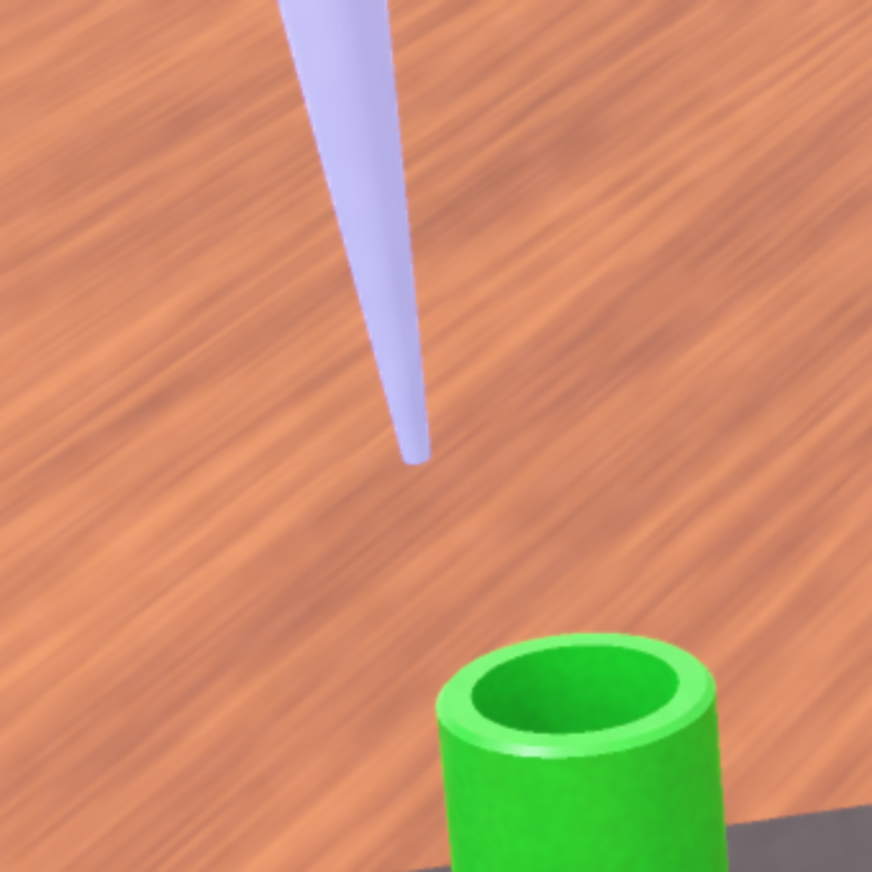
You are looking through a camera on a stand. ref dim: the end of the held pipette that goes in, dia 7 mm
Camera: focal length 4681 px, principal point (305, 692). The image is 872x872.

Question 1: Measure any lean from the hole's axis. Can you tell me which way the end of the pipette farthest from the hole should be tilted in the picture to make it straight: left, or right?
Right
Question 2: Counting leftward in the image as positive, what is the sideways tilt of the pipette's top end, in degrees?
4°
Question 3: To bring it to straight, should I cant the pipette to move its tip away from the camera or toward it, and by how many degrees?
Tip toward the camera, 9°
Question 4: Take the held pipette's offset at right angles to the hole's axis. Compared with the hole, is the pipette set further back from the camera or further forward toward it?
Further back
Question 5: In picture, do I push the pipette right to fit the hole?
Yes
